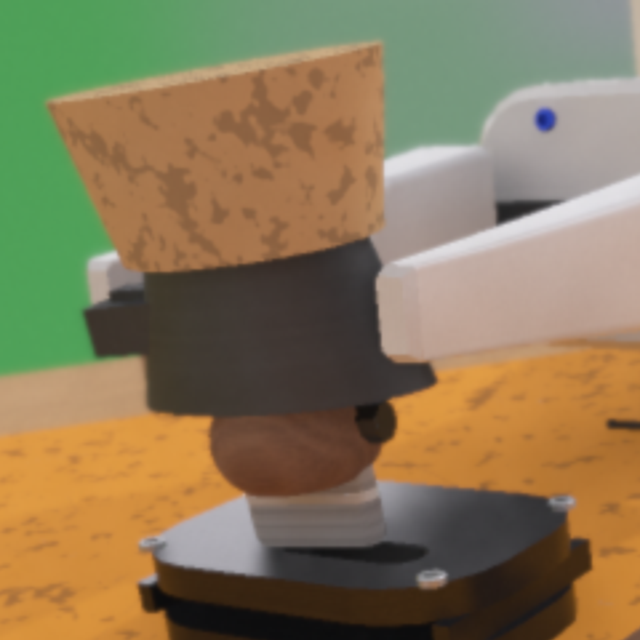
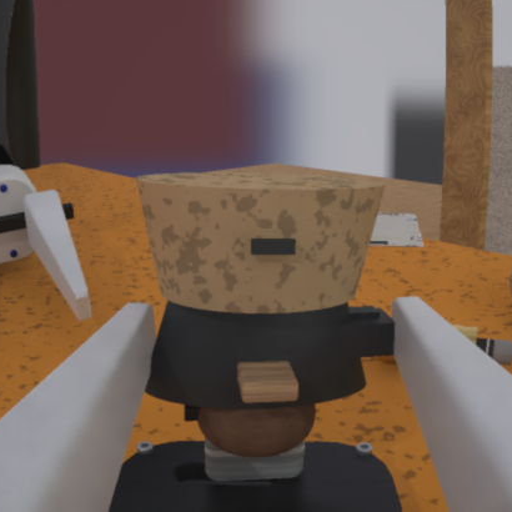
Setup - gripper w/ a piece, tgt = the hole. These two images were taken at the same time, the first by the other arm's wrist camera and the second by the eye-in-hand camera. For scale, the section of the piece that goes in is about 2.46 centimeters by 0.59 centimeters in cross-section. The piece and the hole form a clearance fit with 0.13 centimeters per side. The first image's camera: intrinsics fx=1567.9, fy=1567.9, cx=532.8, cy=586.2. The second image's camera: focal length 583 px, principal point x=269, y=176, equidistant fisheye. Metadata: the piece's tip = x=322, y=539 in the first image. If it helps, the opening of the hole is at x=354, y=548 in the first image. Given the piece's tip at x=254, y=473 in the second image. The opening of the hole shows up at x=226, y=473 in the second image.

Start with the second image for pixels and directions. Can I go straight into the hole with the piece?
No. Swing the piece's upper end 2° left and 4° to the near side, pivoting on its bottom. Roll it 8° clockwise, as seen from its upper end. Move the piece 7.1 mm left and 1.0 mm to the far side. Then slide it straight in.

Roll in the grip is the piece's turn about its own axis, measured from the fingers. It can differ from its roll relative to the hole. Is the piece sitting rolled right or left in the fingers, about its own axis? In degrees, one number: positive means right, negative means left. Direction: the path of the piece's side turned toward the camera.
8
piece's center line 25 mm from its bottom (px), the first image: x=287, y=393
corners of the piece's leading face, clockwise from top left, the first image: x=255, y=546, x=273, y=533, x=390, y=533, x=373, y=546
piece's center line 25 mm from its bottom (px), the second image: x=256, y=387
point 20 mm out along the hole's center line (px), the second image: x=223, y=409
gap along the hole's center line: 0.7 mm
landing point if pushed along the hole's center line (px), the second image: x=254, y=475
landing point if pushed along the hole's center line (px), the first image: x=322, y=543
